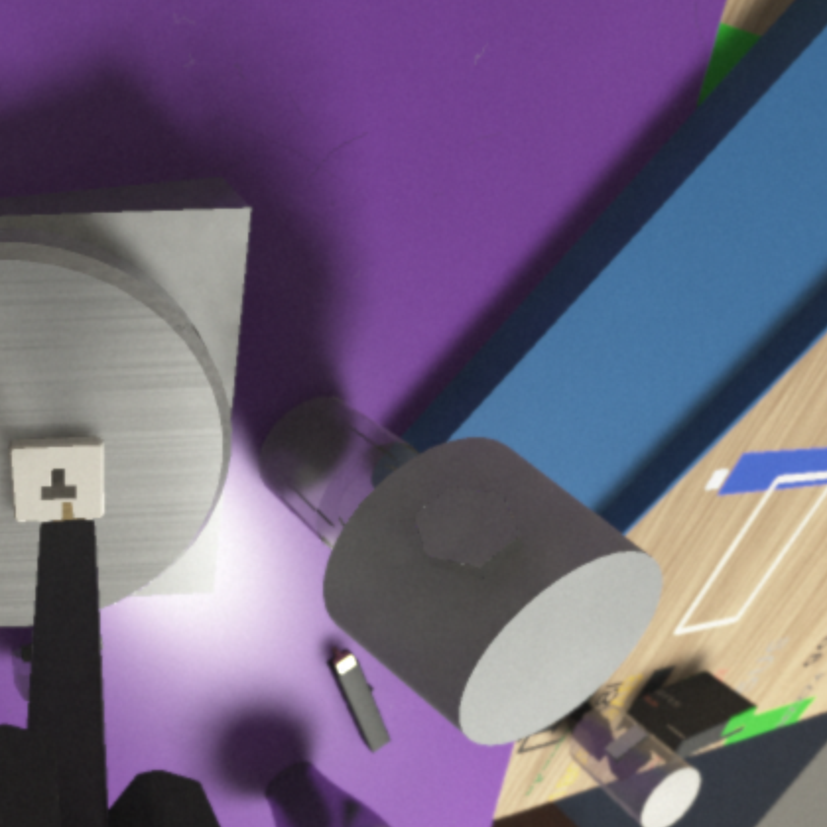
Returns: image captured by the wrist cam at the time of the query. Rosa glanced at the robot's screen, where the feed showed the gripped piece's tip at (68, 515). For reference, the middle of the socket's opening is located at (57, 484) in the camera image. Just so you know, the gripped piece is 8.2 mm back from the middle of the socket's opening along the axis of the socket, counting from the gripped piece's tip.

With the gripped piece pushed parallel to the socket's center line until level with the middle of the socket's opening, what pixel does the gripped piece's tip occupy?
(67, 483)
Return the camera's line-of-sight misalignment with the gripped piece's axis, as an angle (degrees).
38°
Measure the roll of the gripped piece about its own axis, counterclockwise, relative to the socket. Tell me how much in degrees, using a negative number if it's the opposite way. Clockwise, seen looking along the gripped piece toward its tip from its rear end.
+4
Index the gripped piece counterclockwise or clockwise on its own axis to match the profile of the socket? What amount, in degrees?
clockwise, 4°
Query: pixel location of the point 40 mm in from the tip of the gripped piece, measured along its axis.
(66, 765)
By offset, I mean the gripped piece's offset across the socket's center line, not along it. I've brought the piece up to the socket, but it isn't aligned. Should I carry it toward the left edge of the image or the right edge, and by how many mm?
The left edge, 2 mm
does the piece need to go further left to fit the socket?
yes
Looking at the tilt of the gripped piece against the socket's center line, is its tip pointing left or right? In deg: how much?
right, 2°
